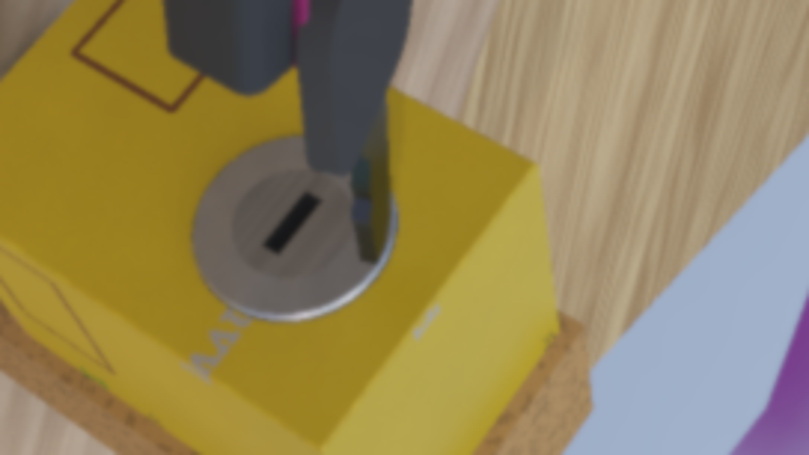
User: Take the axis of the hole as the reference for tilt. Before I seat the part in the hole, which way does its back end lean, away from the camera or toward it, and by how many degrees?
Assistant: Away from the camera, by 6 degrees.

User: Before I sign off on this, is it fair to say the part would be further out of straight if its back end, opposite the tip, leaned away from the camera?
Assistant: Yes

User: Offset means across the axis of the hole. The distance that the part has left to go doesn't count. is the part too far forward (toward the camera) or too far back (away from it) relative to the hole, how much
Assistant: too far forward, 9 mm

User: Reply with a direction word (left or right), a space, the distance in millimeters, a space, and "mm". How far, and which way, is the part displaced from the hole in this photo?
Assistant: right 7 mm

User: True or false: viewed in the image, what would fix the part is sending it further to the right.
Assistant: False

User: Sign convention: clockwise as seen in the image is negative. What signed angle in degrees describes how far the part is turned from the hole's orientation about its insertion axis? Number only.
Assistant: 19

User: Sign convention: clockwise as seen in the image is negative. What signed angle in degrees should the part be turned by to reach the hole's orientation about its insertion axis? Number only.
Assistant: -19

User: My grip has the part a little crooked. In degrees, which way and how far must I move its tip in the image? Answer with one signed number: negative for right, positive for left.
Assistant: -9°

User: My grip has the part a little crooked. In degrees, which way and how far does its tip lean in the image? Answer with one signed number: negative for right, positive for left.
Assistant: 9°

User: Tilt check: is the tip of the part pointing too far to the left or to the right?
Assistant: left
